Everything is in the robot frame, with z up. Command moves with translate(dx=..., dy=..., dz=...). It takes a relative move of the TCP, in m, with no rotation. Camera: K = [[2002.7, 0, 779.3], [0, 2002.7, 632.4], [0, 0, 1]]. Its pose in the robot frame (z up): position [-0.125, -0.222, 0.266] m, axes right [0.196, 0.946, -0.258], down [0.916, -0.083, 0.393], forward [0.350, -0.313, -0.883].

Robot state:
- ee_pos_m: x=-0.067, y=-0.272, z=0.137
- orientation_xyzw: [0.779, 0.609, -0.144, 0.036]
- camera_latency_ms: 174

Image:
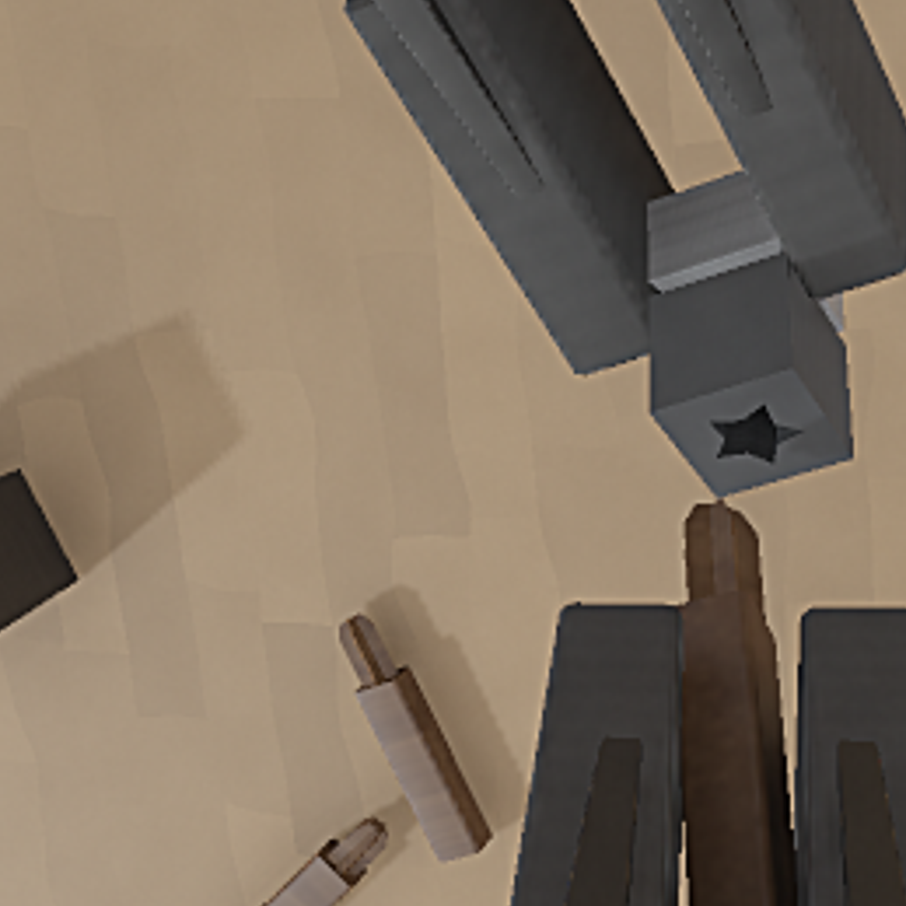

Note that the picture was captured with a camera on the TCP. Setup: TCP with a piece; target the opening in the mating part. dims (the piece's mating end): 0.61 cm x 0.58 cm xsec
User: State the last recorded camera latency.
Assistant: 174 ms
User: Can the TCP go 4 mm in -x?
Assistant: translate(dx=-0.004, dy=0.000, dz=0.000)
